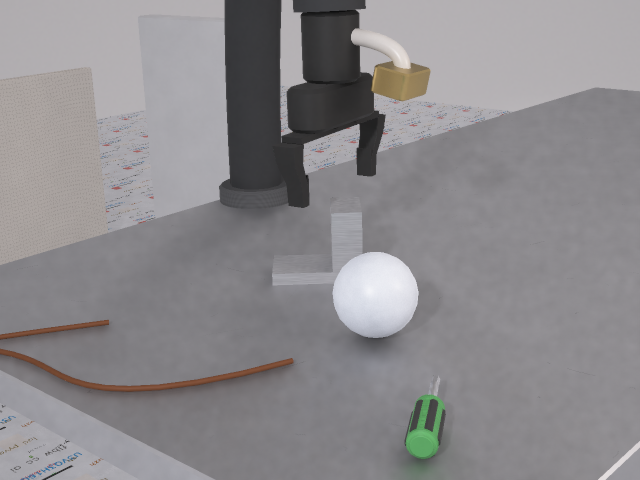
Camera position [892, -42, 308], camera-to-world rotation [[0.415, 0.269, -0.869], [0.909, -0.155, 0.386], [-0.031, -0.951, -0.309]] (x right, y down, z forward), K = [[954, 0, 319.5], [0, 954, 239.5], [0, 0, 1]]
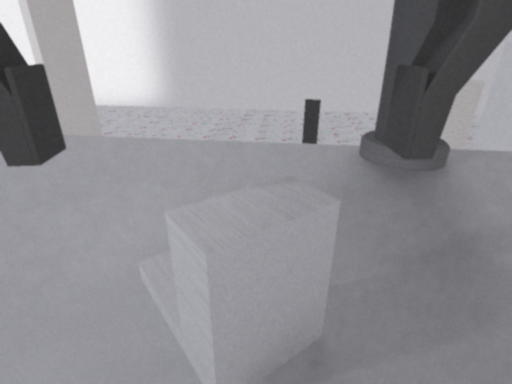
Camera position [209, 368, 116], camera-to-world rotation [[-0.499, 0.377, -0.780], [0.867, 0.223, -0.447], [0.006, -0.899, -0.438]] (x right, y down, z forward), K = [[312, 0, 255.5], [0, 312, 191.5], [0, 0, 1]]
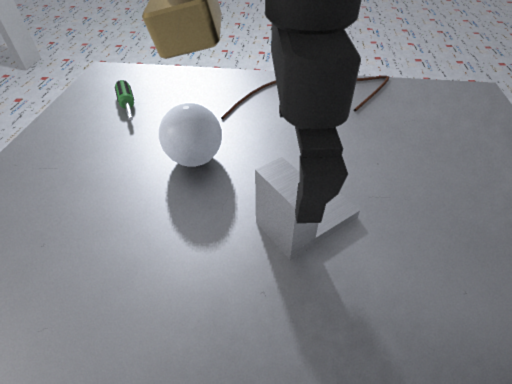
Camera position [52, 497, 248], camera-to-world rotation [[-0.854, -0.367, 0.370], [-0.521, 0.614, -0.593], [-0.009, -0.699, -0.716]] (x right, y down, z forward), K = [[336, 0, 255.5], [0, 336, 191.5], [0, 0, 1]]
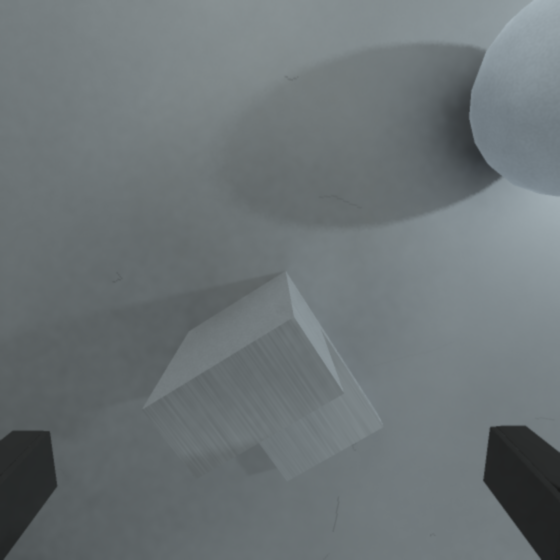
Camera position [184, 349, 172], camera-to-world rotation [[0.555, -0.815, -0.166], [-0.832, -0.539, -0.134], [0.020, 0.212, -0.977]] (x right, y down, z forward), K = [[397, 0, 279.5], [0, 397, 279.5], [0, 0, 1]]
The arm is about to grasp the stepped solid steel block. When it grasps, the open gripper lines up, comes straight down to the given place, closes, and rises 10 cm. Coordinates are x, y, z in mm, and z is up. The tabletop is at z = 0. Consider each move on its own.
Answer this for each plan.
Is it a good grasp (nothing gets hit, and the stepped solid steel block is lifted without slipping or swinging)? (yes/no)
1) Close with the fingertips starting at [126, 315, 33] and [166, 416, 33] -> no
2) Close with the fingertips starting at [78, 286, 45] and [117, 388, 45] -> no
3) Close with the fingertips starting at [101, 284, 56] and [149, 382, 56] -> yes
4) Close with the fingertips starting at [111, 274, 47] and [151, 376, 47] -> yes
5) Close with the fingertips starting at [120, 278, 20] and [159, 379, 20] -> yes
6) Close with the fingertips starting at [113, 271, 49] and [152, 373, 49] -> yes
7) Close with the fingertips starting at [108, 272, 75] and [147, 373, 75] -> no
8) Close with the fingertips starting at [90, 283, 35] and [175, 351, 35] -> no
